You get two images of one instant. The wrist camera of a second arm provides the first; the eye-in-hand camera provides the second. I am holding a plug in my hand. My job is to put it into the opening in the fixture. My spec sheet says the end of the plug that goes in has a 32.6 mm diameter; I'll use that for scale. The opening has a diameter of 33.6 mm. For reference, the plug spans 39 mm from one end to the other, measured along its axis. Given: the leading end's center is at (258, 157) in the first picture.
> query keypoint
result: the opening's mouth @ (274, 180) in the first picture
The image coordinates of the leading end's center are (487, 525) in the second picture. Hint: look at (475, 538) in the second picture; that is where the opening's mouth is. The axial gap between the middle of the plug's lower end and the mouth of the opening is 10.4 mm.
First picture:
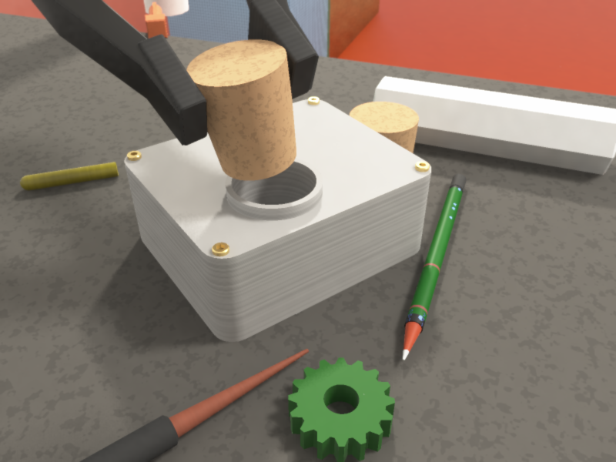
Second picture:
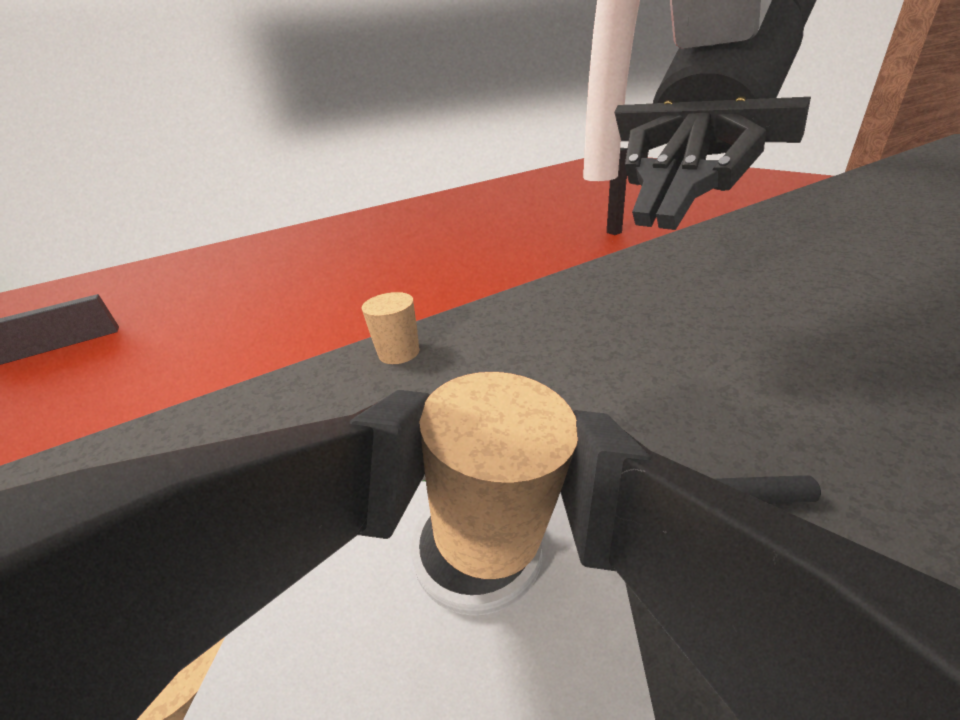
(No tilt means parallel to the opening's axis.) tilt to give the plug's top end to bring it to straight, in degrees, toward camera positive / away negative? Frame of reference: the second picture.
-3°
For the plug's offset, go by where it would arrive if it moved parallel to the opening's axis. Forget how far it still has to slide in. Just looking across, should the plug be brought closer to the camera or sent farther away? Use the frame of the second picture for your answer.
farther away
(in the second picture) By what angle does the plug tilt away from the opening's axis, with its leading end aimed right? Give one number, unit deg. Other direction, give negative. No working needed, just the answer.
-8
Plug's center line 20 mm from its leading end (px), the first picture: (248, 111)
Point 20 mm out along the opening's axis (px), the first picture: (272, 135)
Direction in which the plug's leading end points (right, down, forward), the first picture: [0.14, 0.74, 0.65]
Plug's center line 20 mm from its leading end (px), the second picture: (492, 477)
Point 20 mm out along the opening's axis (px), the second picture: (468, 492)
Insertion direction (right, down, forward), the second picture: [0.10, 0.83, 0.55]
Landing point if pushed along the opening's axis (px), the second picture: (490, 548)
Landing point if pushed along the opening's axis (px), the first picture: (260, 180)
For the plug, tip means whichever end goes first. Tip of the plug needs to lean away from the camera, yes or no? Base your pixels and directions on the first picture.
No
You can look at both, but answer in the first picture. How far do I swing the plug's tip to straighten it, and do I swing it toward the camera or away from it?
3°, toward the camera
